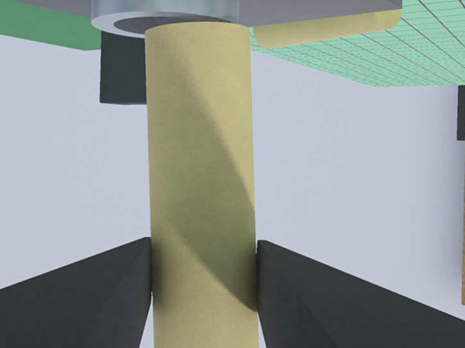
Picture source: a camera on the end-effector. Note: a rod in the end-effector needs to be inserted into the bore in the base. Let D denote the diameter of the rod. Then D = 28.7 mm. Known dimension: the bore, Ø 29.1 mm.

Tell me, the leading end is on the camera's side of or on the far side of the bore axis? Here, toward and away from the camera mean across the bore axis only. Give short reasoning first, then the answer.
Leading end at [197, 32], bore at [165, 27]
Gap along the axis ≈ 1.9 mm
Pushed straight in, it lands at [197, 25]
Its miss has a component of 3.2 px towards the camera
Scale that way ≈ 0.69 px/mm
Offset = 3.2 / 0.69 = 4.6 mm
Answer: camera's side

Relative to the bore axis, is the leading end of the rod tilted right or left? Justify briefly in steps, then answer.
Leading end at [197, 32]
50 mm back along its center line: [202, 214]
If it were straight, that would be at [192, 214]
The difference has a component of 9.9 px right
At about 3.65 px/mm, that's 9.9 / 3.65 = 2.7 mm
Its back end leans asin(2.7 / 50) = 3° that way, so its leading end points left
Answer: left

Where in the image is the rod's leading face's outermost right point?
[249, 31]

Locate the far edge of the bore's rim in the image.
[166, 36]

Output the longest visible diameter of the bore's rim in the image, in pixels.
104 px

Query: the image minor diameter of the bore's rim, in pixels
19 px

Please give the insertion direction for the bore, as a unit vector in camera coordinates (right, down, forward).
[0.03, -1.00, 0.00]

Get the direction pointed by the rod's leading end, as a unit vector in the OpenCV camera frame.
[-0.03, -1.00, 0.00]

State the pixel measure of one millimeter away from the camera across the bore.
0.7
